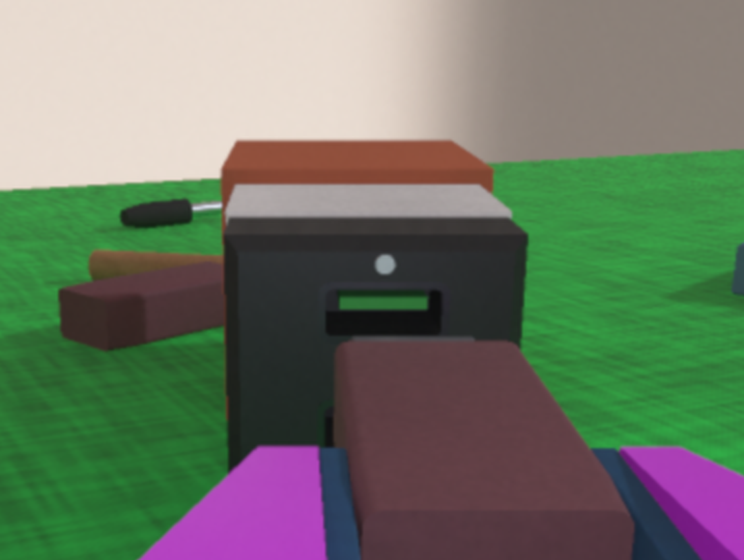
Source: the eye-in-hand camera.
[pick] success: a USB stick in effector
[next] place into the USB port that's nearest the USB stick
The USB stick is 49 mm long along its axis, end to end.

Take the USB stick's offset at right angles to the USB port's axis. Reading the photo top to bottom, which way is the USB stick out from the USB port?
Toward the bottom

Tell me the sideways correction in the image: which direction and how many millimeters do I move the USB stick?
Left, 2 mm

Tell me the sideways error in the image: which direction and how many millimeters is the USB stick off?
Right, 2 mm
